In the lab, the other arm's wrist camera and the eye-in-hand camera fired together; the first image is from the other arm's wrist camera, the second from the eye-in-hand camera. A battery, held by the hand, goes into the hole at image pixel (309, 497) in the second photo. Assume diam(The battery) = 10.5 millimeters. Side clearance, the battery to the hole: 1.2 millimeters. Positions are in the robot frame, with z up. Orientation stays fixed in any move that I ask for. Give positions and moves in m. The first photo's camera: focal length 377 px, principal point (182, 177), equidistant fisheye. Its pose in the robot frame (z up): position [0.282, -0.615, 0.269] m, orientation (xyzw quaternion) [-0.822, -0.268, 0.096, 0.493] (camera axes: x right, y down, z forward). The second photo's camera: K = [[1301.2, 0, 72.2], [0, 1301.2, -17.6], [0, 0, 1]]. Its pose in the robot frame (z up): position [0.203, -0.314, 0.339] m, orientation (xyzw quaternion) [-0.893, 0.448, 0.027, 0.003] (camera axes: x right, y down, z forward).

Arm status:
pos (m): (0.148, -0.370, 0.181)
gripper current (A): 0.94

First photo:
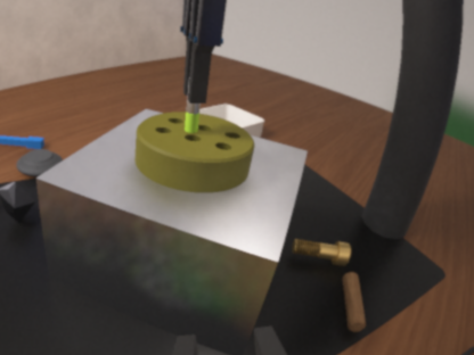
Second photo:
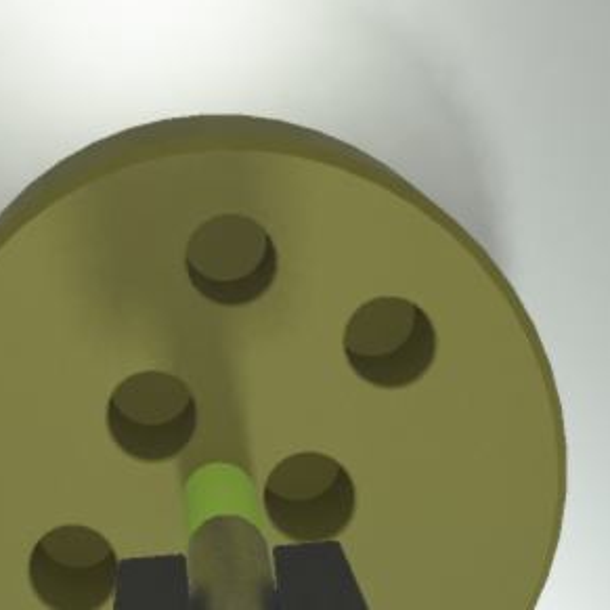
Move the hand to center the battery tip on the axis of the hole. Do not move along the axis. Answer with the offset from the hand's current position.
(0.008, -0.010, 0.000)

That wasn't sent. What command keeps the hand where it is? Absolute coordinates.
(0.148, -0.370, 0.181)
